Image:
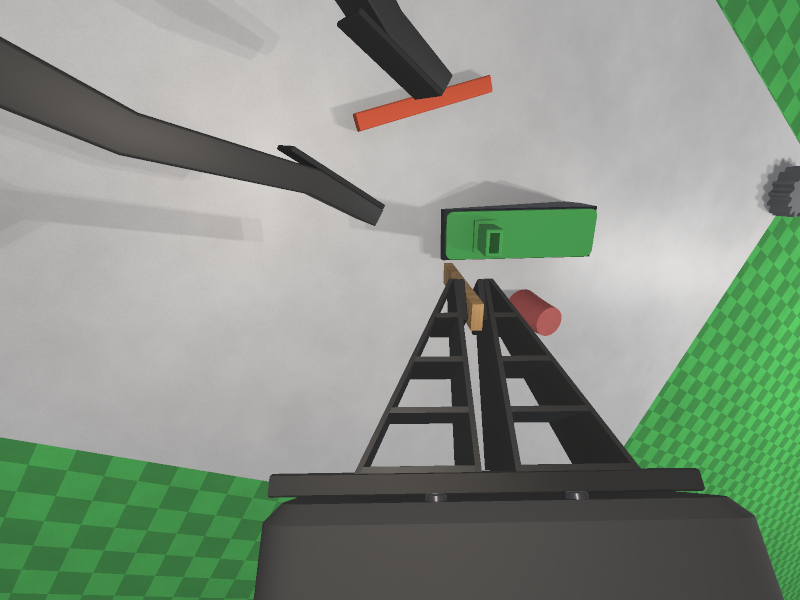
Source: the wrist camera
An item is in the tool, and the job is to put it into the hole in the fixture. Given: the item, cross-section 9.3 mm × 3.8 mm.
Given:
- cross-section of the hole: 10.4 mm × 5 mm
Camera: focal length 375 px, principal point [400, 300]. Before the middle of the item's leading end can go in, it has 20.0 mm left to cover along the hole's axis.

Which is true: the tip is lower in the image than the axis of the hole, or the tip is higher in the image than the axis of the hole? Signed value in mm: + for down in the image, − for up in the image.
10

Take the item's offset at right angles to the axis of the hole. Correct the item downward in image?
No

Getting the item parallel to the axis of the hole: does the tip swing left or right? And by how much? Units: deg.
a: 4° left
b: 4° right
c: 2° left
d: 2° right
d

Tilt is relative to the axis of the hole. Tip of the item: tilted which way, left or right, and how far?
2° to the left

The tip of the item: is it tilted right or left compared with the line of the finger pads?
Left

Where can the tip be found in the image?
[447, 272]

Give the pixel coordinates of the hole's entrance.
[494, 243]

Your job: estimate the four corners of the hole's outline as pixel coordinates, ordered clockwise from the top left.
[490, 233], [500, 232], [498, 253], [488, 253]

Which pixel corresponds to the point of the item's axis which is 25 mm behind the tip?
[458, 289]

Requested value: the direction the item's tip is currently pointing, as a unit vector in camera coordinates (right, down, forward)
[-0.06, -0.34, 0.94]

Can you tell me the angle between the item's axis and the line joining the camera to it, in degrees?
19°

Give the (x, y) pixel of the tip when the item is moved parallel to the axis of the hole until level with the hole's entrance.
[442, 262]

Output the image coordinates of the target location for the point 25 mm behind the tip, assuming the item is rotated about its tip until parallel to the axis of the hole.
[456, 289]
